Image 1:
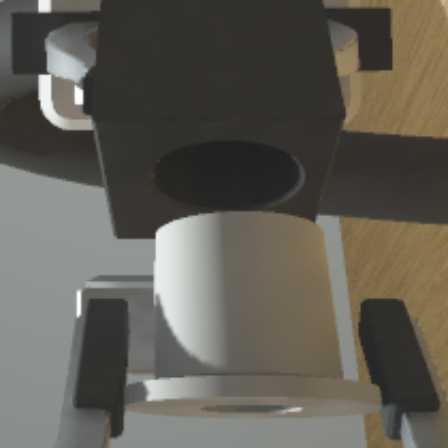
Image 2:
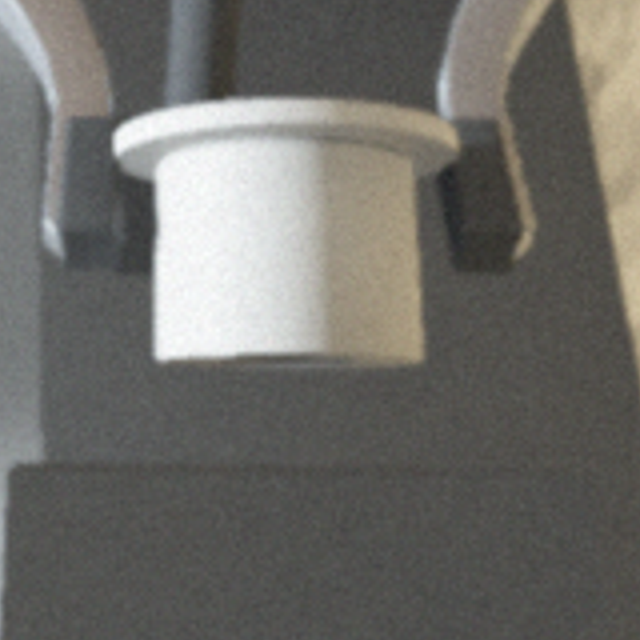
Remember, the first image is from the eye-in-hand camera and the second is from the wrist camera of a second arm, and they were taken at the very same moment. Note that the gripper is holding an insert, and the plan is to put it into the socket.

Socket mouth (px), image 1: (225, 180)
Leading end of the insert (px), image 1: (238, 236)
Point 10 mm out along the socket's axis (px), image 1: (229, 240)
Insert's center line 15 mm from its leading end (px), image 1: (246, 356)
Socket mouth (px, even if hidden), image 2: (292, 498)
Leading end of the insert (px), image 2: (288, 360)
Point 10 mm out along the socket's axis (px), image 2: (288, 376)
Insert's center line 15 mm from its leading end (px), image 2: (284, 200)
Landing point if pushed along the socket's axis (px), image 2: (294, 508)
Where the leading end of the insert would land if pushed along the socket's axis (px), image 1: (232, 154)
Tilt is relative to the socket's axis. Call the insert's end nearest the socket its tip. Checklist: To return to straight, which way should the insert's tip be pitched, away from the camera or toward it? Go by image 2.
The tip should be pitched 7.4° toward the camera.
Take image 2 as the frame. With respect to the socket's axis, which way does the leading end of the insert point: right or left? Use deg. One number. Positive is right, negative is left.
-0.7
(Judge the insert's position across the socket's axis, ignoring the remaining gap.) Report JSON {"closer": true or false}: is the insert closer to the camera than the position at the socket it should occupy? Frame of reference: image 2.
{"closer": false}
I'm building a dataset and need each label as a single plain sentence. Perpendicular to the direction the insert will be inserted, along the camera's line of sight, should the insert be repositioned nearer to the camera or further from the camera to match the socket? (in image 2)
It should be repositioned nearer to the camera.
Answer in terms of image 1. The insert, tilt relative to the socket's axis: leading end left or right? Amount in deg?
0.4° right
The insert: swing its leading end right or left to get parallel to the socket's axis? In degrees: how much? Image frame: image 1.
0.4° left
